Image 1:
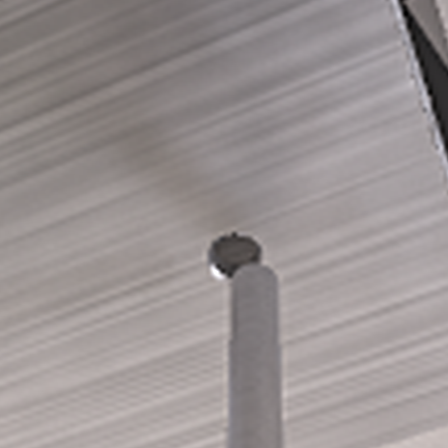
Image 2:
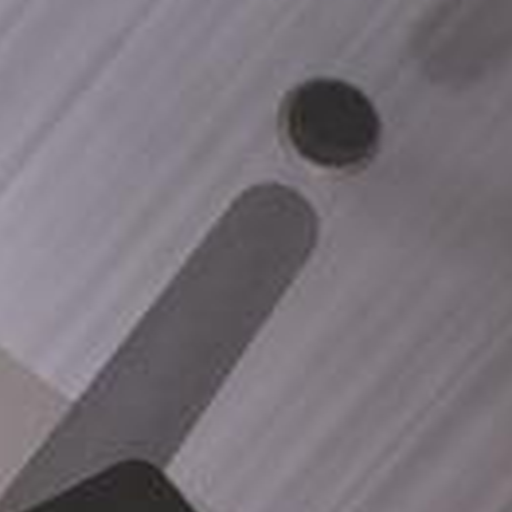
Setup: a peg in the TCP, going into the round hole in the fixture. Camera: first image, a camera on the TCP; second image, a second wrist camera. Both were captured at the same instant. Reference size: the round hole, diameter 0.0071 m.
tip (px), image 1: (254, 285)
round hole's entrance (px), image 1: (235, 259)
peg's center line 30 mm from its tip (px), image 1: (255, 413)
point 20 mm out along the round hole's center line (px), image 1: (234, 333)
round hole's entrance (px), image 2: (329, 128)
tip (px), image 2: (273, 226)
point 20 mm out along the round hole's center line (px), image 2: (258, 225)
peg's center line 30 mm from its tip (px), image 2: (143, 404)
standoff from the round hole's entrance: 12 mm
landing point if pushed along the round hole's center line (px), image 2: (313, 170)
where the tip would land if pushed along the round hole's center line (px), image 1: (254, 244)
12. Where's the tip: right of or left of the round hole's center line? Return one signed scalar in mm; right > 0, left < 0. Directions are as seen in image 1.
+3
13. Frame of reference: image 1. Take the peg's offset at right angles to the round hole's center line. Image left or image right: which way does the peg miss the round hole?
Image right
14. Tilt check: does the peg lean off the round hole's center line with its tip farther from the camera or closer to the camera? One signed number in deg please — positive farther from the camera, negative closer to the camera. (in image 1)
0
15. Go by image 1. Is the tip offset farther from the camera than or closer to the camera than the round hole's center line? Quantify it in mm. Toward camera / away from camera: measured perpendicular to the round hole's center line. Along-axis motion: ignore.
closer, 2 mm
